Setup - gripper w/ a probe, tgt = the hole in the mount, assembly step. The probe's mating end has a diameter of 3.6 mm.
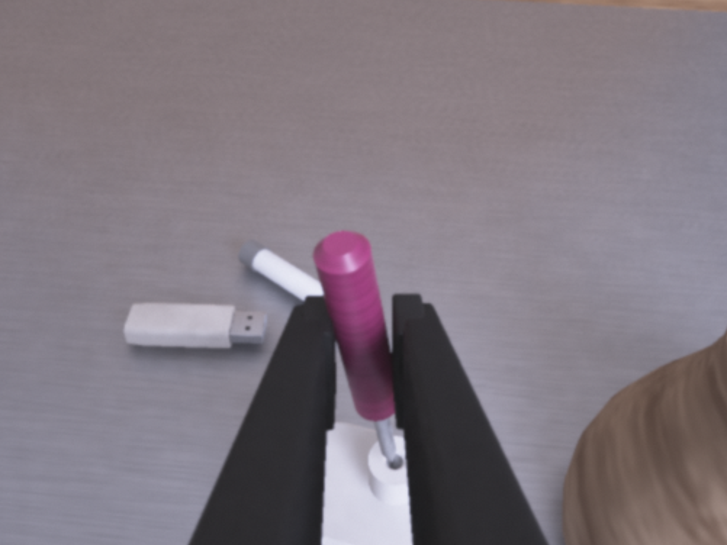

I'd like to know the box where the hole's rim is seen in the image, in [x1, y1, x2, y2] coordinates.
[386, 452, 403, 468]
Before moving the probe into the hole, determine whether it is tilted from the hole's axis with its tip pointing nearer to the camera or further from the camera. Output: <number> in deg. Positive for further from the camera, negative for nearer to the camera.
1
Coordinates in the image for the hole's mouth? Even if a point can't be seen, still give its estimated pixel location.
(394, 460)
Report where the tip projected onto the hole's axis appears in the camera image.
(395, 453)
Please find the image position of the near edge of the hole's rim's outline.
(394, 468)
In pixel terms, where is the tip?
(391, 461)
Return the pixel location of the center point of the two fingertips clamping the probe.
(363, 339)
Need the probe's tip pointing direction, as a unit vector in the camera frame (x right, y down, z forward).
[0.14, 0.70, 0.70]
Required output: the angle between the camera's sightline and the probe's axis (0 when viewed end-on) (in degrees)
28°
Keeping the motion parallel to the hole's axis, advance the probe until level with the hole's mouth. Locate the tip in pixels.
(391, 467)
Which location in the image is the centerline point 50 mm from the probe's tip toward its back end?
(360, 331)
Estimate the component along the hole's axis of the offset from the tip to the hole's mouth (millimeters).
3.0 mm
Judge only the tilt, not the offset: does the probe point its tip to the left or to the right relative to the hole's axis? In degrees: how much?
Right, 7°
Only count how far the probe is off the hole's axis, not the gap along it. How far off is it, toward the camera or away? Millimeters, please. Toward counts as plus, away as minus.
+2.0 mm
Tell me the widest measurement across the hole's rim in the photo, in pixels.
17 px
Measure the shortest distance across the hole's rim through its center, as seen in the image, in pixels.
16 px
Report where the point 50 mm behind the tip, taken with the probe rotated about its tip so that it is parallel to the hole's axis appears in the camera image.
(395, 326)
